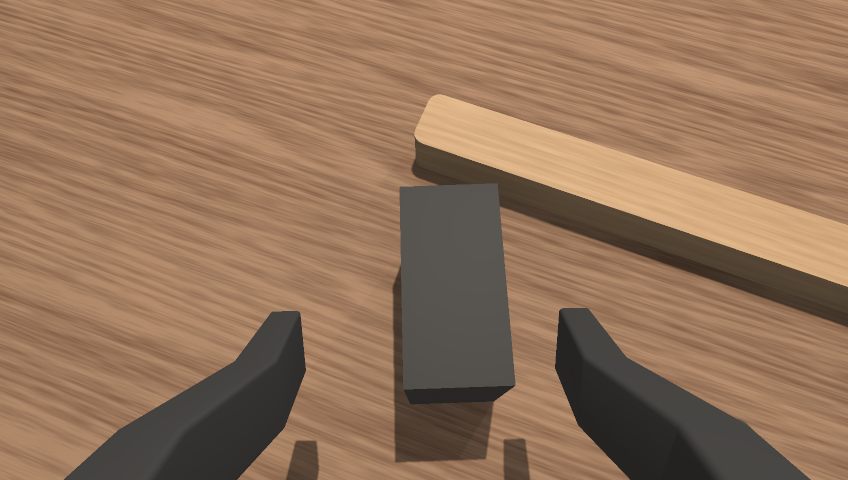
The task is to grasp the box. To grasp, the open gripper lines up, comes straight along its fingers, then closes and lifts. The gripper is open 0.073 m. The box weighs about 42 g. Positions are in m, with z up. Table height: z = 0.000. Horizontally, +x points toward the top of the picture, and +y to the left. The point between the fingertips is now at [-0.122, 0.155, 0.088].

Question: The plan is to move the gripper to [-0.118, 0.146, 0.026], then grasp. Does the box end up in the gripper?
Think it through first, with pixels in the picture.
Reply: Open fingertips: [360, 360] and [544, 358]
Their height above the table: 0.026 m
Way in: clear.
The fingers overlap it by 0.036 m from their tips.
Width at the pads: 0.035 m
Once gripped, the pads press on it head-on.
Weight: about 42 g
Center of mass: [450, 302]
The pads can hold that.
Answer: Yes.

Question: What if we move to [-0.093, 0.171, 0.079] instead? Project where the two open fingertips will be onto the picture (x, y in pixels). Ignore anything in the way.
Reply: [268, 255] and [493, 253]

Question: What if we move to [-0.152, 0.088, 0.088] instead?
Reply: [544, 452] and [818, 450]
